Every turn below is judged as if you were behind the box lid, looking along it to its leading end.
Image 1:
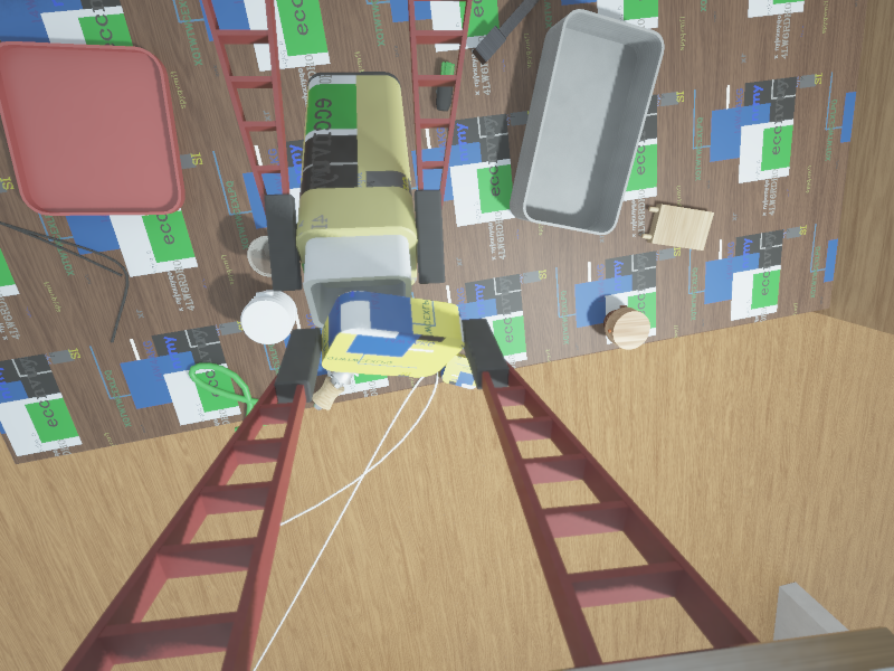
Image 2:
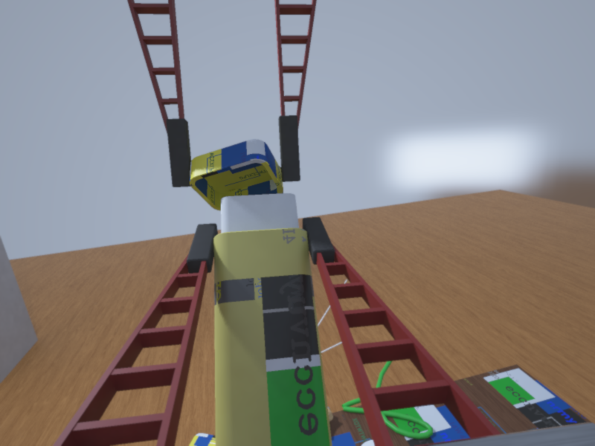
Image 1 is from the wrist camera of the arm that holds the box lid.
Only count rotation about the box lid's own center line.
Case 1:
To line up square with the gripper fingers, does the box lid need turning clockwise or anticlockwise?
anticlockwise
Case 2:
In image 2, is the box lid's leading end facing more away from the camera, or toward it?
toward
